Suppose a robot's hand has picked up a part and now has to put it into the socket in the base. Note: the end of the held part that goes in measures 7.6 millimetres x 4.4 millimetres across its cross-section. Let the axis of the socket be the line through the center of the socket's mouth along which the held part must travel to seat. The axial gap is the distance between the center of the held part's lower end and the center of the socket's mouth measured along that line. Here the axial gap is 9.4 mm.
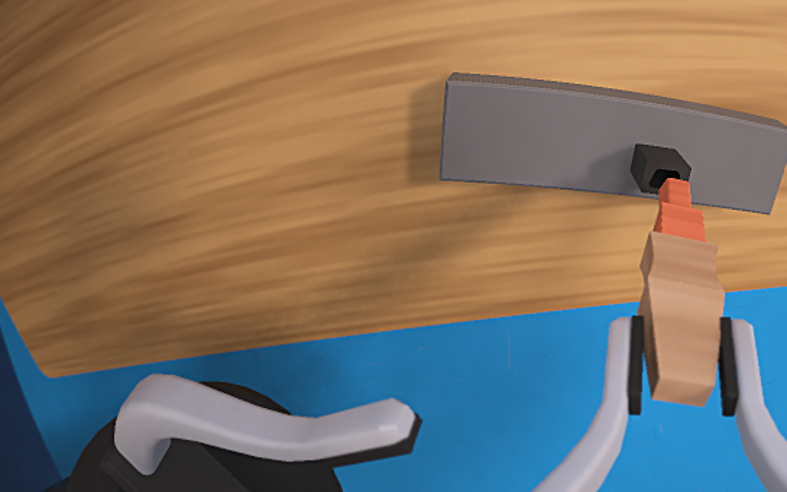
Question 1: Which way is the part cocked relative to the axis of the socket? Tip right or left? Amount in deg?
13 degrees right
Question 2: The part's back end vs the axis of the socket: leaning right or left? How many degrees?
13 degrees left
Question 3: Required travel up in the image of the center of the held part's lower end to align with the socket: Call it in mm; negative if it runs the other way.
-1.6
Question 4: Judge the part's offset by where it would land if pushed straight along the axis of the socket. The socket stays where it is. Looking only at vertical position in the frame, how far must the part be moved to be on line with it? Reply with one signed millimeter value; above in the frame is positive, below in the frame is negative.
-1.6 mm
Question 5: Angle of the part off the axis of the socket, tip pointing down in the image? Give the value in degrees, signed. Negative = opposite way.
-10
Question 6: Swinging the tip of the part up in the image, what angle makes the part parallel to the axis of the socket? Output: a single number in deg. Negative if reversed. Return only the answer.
-10
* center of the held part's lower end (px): (676,186)
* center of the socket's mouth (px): (666,179)
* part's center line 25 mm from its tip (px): (678,250)
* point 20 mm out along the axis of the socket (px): (686,210)
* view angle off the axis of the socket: 24 degrees
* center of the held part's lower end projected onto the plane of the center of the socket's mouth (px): (667,173)
